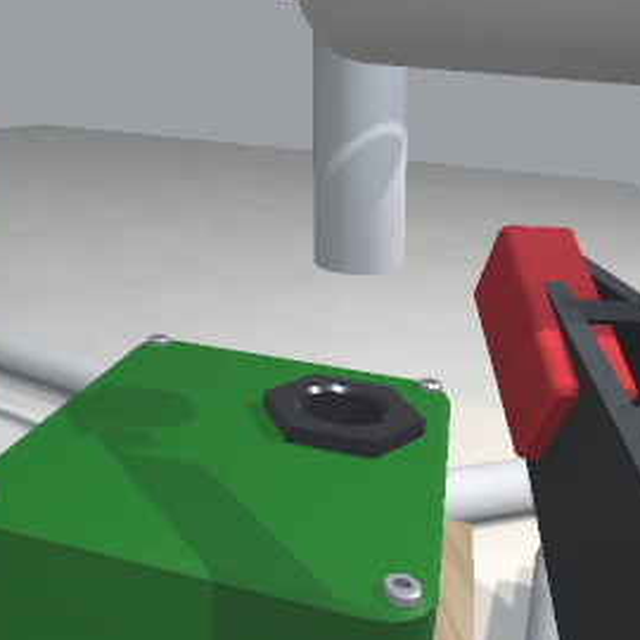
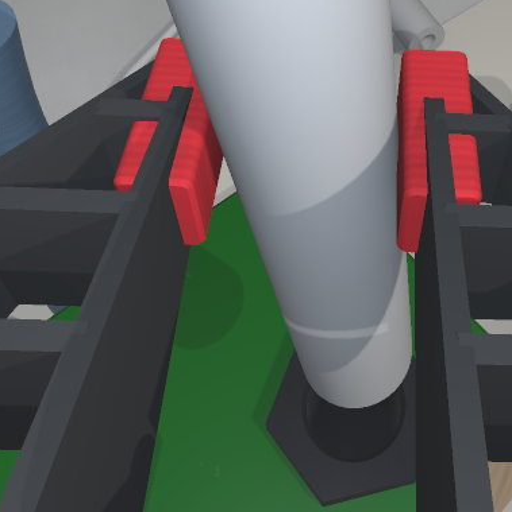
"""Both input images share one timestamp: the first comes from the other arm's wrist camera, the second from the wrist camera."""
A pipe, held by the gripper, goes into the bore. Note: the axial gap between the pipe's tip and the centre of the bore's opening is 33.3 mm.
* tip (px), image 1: (358, 261)
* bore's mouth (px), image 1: (343, 404)
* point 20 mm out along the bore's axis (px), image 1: (351, 318)
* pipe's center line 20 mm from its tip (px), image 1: (359, 170)
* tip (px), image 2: (356, 347)
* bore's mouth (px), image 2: (353, 403)
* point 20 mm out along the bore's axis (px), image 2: (356, 368)
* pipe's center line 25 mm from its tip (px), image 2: (342, 282)
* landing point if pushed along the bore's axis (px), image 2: (351, 409)
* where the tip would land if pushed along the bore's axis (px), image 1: (345, 406)
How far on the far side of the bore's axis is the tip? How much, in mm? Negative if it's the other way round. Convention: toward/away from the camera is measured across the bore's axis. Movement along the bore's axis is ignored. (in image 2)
-1.3
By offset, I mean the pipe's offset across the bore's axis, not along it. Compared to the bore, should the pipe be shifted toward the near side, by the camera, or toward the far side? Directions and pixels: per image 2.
Toward the far side, 1.3 mm.
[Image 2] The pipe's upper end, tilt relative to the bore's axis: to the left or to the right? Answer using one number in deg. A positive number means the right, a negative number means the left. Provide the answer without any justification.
-6
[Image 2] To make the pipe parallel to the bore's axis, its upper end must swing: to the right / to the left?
right
